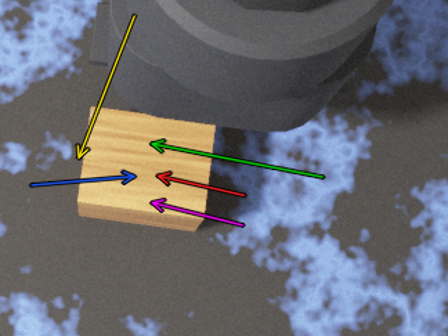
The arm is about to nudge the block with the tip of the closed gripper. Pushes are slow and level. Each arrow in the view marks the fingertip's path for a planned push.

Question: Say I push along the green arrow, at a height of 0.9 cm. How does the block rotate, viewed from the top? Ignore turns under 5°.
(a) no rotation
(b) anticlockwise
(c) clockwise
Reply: b

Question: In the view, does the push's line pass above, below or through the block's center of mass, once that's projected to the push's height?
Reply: Above it

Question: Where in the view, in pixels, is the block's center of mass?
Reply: (144, 171)

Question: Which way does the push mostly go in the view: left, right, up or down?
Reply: left

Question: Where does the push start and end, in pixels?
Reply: From (322, 177) to (152, 144)
